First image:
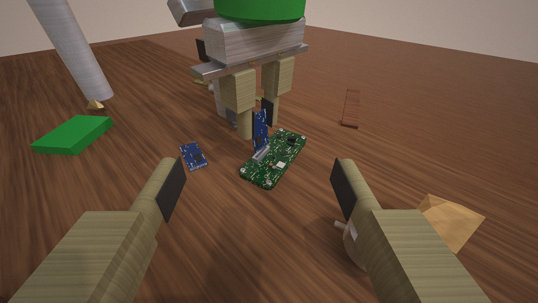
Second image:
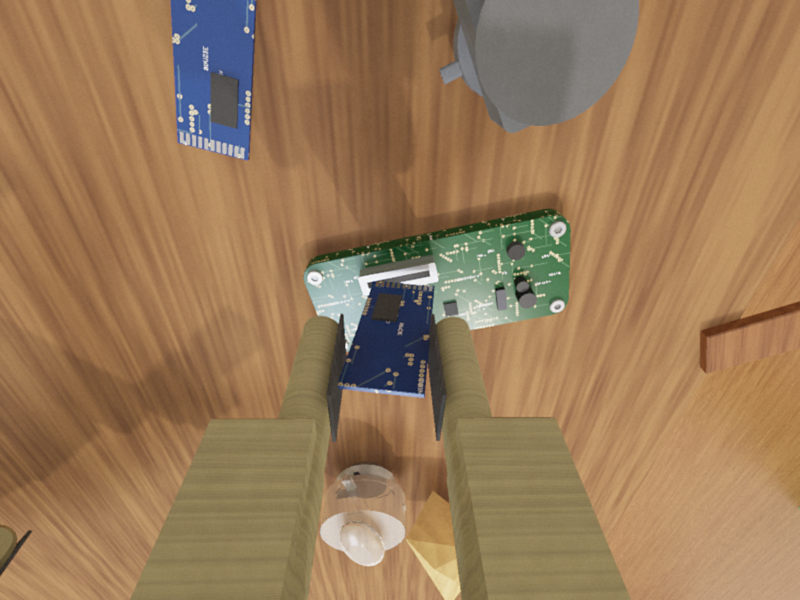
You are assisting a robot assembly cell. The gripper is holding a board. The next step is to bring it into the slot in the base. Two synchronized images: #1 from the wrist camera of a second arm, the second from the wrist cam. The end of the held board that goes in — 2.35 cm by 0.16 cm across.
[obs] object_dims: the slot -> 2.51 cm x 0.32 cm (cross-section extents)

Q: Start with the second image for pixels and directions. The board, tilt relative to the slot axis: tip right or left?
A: right
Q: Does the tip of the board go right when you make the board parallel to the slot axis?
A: no
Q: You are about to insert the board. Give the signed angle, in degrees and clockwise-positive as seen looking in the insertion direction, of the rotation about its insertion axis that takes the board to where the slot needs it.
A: -13.8°
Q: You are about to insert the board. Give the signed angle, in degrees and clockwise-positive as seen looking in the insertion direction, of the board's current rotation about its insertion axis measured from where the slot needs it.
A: +13.8°
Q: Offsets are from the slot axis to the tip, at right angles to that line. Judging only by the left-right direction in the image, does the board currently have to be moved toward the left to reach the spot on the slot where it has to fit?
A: Yes
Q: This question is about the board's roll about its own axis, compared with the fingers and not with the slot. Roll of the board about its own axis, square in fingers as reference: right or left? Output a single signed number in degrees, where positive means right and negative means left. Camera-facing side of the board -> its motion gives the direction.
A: -0.1
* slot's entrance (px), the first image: (261, 151)
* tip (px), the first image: (262, 148)
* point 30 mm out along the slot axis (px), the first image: (260, 132)
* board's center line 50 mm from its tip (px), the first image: (257, 116)
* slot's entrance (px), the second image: (398, 279)
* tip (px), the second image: (403, 284)
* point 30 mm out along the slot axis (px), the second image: (399, 325)
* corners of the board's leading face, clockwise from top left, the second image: (373, 280), (434, 285), (434, 289), (373, 283)
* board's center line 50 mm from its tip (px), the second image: (383, 379)
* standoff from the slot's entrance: 4.5 mm
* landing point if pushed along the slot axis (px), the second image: (403, 278)
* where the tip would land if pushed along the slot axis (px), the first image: (262, 150)
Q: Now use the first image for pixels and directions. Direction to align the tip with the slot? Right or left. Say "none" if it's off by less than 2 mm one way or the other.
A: none
